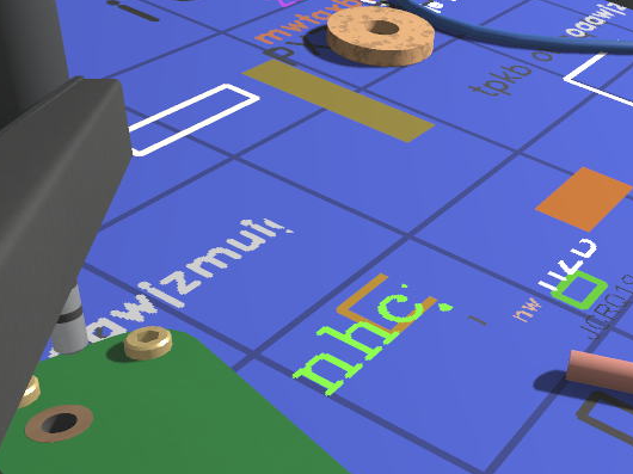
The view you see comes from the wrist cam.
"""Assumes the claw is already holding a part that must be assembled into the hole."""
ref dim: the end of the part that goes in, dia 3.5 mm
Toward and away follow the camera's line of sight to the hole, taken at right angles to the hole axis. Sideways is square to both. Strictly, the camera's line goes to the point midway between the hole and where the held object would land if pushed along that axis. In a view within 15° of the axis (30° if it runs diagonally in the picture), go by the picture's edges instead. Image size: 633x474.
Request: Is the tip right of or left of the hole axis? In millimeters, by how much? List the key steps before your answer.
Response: Tip at [71, 348], hole at [59, 423]
Gap along the axis ≈ 9.8 mm
Pushed straight in, it lands at [83, 424]
Its miss has a component of 23.8 px right
Scale that way ≈ 10.03 px/mm
Offset = 23.8 / 10.03 = 2.4 mm
Final answer: Right, 2.4 mm
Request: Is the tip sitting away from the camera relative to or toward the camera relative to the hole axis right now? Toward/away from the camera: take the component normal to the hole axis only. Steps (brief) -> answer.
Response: Tip at [71, 348], hole at [59, 423]
Gap along the axis ≈ 9.8 mm
Pushed straight in, it lands at [83, 424]
Its miss has a component of 6.3 px toward the camera
Scale that way ≈ 5.03 px/mm
Offset = 6.3 / 5.03 = 1.3 mm
Final answer: Toward
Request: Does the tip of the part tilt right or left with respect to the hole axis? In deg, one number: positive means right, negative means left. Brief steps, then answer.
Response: Tip at [71, 348]
30 mm back along its center line: [19, 84]
If it were straight, that would be at [30, 84]
The difference has a component of 11.0 px left
At about 11.41 px/mm, that's 11.0 / 11.41 = 1.0 mm
Its rear end leans asin(1.0 / 30) = 2° that way, so its tip points right
Final answer: 2
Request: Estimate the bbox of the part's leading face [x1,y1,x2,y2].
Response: [59, 342, 83, 354]
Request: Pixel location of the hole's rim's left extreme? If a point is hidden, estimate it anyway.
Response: [41, 427]
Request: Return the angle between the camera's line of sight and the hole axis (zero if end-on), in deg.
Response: 57°
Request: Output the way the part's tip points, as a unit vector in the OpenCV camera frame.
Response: [0.00, 0.93, 0.37]
